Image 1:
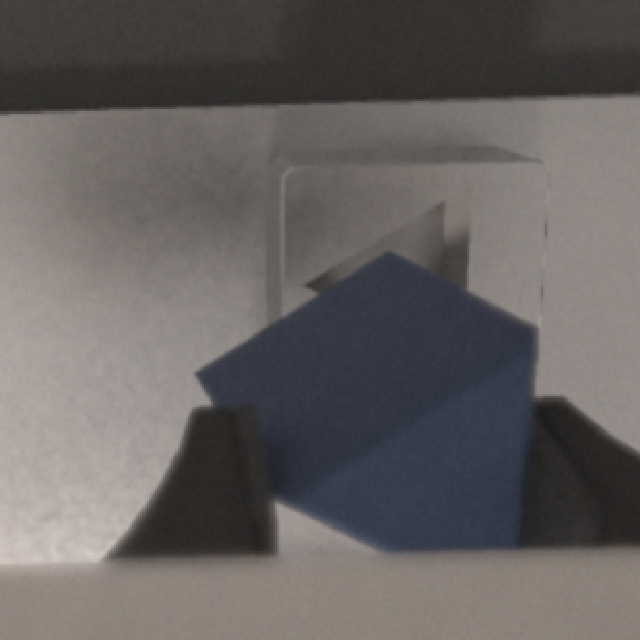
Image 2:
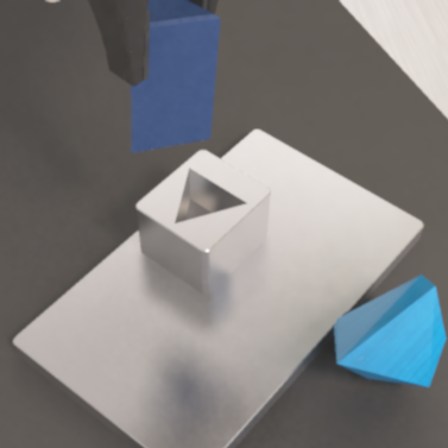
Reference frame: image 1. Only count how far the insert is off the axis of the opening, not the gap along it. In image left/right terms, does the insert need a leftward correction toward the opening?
No

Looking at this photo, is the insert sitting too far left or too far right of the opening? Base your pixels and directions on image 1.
It's sitting too far left.

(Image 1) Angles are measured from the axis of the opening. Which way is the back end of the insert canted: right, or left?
It's canted right.

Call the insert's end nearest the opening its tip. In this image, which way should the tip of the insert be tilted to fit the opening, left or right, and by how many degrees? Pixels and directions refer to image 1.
Right, 7 degrees

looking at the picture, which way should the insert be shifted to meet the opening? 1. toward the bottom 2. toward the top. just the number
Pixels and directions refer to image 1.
2

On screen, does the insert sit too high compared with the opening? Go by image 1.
No

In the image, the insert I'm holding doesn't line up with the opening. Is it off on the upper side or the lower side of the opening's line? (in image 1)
lower
